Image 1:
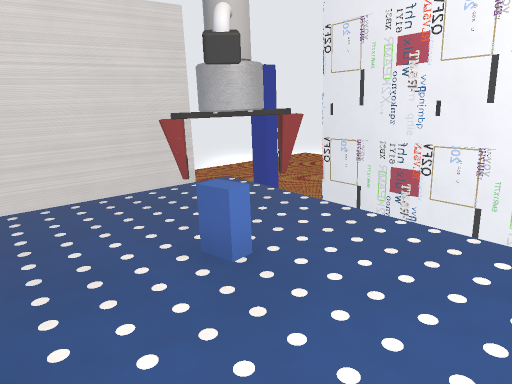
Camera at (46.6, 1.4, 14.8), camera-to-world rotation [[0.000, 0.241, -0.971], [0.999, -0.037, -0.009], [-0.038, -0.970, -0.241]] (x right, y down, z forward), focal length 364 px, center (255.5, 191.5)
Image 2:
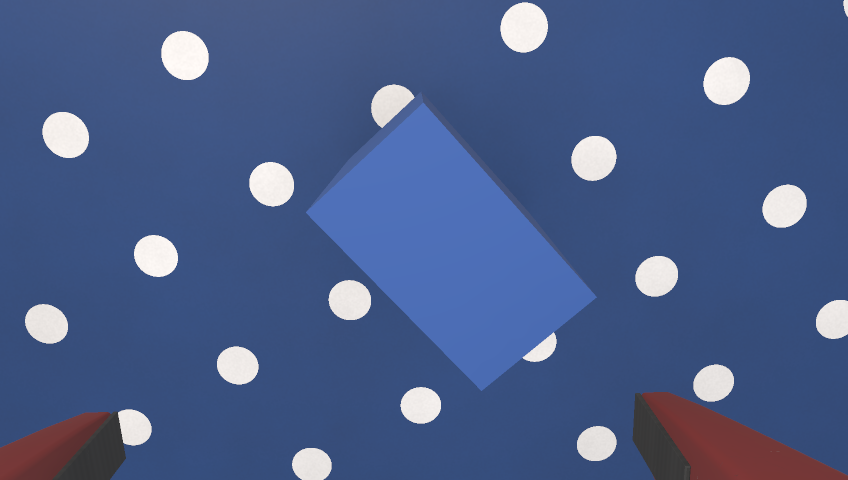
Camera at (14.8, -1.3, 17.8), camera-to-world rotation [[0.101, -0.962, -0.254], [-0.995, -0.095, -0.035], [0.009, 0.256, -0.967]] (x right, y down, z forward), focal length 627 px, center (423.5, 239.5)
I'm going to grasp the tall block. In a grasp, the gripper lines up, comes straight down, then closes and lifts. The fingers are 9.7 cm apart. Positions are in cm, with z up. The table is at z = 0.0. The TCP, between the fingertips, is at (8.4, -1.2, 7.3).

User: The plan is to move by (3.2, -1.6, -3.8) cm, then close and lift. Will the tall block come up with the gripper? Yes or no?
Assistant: Yes

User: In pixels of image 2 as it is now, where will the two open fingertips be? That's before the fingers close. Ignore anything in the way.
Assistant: (262, 233) and (673, 218)

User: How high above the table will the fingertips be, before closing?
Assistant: 3.5 cm
